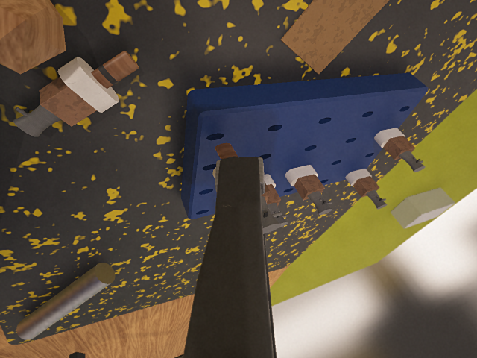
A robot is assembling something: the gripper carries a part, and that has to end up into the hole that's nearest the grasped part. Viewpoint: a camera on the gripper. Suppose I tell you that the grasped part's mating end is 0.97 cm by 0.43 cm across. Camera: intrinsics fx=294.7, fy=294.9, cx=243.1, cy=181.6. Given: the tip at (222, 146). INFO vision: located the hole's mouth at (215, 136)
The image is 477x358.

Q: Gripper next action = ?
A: Tilt the part's rear end 3 deg farther from the camera, pivoting on its tip. Twist it 3 deg clockwise, as seen from its rear end. Shift the part 1.3 mm left and 3.3 mm closer to the camera. Then slide it straight in.
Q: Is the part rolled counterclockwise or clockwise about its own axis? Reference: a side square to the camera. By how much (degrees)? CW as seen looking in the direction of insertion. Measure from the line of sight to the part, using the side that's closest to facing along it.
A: Clockwise, 25 deg
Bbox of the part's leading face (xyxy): [215, 142, 230, 149]
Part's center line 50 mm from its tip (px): (262, 216)
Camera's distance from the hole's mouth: 16.8 cm
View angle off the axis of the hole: 49 deg
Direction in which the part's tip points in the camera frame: [-0.41, -0.72, 0.56]
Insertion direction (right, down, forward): [-0.40, -0.76, 0.52]
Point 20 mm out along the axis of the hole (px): (228, 162)
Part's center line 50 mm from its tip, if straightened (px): (260, 219)
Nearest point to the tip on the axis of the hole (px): (218, 143)
